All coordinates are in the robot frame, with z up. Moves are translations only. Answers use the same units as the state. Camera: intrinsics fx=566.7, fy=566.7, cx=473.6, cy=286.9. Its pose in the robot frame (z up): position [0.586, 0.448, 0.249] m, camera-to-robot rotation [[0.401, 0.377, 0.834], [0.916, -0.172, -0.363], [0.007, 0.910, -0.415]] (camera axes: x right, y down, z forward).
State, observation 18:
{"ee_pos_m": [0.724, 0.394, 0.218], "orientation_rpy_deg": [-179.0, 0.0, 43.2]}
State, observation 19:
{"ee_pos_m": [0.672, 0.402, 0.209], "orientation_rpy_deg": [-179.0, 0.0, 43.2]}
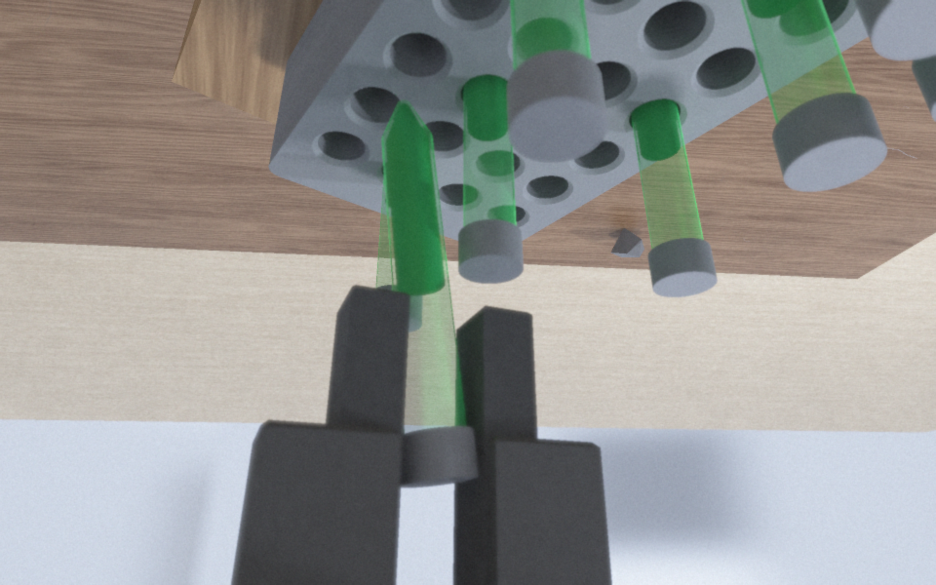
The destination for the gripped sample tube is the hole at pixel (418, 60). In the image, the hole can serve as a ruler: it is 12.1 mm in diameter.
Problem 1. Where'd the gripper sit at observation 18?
[0.724, 0.394, 0.218]
